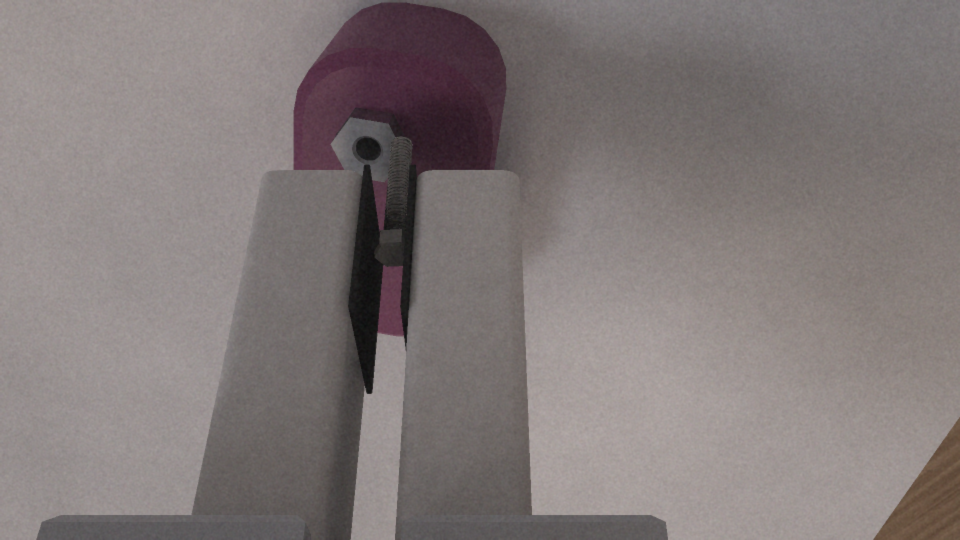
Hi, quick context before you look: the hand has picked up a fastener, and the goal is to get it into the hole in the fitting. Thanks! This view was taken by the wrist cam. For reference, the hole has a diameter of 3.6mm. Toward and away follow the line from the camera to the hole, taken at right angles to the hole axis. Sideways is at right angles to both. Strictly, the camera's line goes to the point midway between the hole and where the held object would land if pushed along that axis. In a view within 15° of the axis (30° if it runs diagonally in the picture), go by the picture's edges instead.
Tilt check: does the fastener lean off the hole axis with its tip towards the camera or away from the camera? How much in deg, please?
towards, 14°
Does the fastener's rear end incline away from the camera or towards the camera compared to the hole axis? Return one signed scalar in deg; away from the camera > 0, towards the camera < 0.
14
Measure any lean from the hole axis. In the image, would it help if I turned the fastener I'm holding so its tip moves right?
Yes
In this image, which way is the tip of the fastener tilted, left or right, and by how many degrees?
Left, 14 degrees
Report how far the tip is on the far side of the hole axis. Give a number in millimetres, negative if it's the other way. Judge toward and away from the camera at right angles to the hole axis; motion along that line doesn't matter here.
-4.5
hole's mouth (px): [367, 150]
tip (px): [401, 143]
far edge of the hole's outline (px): [363, 160]
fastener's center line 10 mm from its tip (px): [397, 198]
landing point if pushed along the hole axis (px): [404, 137]
